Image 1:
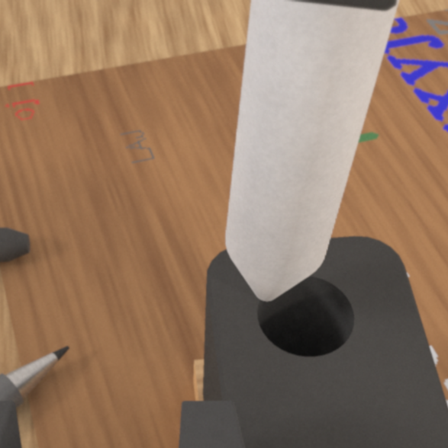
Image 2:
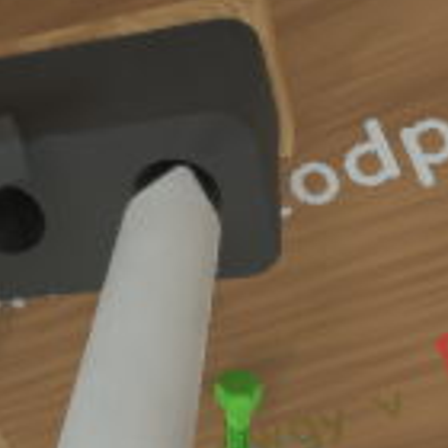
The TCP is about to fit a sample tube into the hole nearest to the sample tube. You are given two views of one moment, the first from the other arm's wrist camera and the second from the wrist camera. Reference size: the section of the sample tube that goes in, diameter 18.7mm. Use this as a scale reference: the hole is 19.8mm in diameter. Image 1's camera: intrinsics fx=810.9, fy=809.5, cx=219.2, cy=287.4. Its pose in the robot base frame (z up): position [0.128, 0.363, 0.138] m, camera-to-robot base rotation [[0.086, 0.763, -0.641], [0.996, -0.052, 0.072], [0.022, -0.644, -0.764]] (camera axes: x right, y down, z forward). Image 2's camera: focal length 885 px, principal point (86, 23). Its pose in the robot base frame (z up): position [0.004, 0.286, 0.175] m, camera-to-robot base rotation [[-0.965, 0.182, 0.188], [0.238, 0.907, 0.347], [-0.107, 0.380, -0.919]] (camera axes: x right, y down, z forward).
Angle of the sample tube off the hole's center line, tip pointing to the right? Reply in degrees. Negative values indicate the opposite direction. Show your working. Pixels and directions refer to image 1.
Tip at (266, 291)
50 mm back along its center line: (302, 108)
If it were straight, that would be at (292, 102)
The difference has a component of 10.8 px to the right
At about 6.69 px/mm, that's 10.8 / 6.69 = 1.6 mm
Its rear end leans asin(1.6 / 50) = 2° that way, so its tip points to the left
So: -2

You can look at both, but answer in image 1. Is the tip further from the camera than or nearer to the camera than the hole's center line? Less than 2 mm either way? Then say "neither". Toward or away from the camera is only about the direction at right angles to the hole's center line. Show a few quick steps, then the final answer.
Image 1: tip at (266, 291), hole at (305, 314)
Image 2: tip at (182, 175), hole at (176, 197)
Let g be the gap along the axis, d the offset away from image 1's camera, and s the offset to the right in image 1
s ≈ -8.7 mm
In image 1 it looks 2.9 mm out along the axis: 0.56 g + 0.83 d + 0.04 s = 2.9
In image 2 it looks 0.5 mm across the axis (right is positive): 1.0 d + 0.07 s = 0.5
Solving: g = 4.2 mm, d = 1.1 mm
So: neither

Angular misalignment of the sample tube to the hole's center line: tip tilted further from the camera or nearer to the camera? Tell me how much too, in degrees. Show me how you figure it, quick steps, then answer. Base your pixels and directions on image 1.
If it were straight, the sample tube would be seen about 35° from end-on
It's seen about 34° from end-on
Its rear end leans 35 - 34 = 1° nearer to the camera, so its tip points further from the camera
So: Further, 1 degree

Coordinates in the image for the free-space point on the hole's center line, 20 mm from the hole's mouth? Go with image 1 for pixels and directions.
(318, 255)

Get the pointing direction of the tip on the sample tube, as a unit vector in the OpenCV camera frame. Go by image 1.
[-0.06, 0.55, 0.83]

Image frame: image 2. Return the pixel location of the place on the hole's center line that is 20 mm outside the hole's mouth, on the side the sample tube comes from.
(165, 255)

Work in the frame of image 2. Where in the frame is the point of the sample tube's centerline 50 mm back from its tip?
(144, 355)

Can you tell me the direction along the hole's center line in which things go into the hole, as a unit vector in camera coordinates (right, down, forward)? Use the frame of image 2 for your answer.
[0.19, -0.40, 0.90]

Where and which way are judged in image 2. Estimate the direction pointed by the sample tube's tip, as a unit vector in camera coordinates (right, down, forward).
[0.22, -0.42, 0.88]

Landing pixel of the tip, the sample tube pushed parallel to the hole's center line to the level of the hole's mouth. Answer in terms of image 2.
(184, 165)

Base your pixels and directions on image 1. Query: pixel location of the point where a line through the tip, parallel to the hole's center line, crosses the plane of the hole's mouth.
(264, 303)

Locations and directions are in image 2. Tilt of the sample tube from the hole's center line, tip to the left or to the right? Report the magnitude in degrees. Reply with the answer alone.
Right, 1 degree

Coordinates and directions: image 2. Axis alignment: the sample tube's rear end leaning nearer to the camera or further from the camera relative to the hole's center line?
Further

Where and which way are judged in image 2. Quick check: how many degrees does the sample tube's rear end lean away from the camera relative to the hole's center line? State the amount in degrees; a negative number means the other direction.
2
